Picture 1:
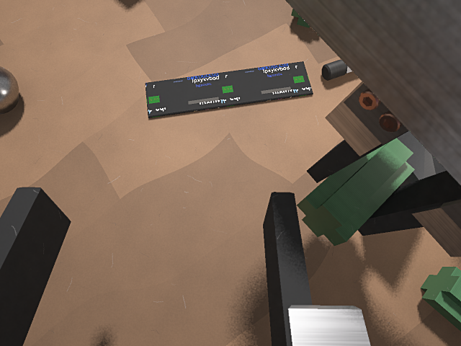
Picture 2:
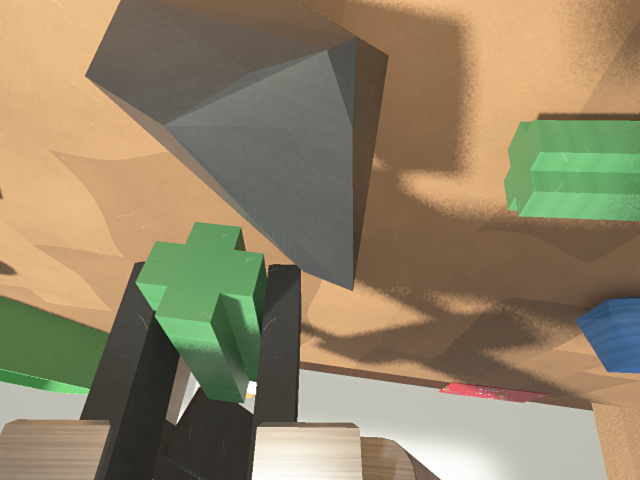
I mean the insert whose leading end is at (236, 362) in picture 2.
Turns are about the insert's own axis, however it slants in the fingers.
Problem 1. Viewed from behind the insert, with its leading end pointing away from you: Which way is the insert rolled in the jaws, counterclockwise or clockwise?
clockwise
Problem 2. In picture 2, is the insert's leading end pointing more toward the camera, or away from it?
away
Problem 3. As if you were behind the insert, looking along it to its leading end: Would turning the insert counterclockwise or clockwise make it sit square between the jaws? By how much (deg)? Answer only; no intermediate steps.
counterclockwise, 7 degrees
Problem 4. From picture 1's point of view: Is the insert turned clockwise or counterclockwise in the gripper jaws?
counterclockwise
